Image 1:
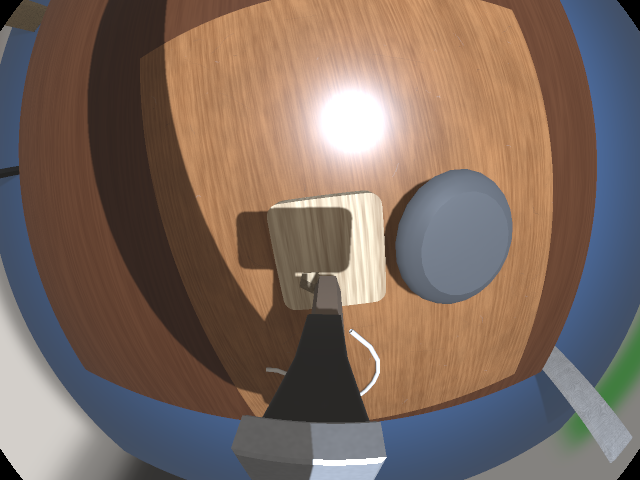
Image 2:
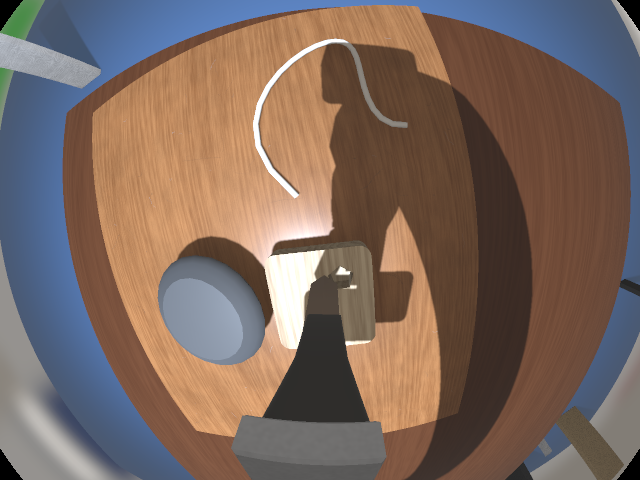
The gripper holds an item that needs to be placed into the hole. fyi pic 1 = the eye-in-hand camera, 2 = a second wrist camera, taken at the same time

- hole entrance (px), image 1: x=311, y=282
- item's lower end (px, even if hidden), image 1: x=327, y=285
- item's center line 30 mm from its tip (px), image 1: x=327, y=308
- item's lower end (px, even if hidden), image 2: x=324, y=287
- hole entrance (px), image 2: x=340, y=278
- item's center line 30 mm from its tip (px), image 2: x=322, y=309
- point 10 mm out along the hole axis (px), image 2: x=341, y=283
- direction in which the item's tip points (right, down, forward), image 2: [0.04, -0.24, 0.97]
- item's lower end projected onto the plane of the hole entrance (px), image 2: x=324, y=282
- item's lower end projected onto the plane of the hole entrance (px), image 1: x=327, y=279

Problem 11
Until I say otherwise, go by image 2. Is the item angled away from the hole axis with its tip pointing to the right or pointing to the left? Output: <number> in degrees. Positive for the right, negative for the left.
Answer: 0

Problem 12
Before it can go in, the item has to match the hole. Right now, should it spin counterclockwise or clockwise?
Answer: counterclockwise

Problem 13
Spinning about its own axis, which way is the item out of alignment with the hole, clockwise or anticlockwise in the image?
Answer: It's out clockwise.

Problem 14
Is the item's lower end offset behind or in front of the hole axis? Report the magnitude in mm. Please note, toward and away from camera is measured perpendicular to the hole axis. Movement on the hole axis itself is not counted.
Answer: behind, 2.5 mm

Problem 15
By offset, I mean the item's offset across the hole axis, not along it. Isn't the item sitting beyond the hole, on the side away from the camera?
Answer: Yes

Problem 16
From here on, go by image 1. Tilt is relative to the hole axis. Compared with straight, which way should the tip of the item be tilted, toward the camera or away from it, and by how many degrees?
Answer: Toward the camera, 3°

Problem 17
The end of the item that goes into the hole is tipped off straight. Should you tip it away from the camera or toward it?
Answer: toward
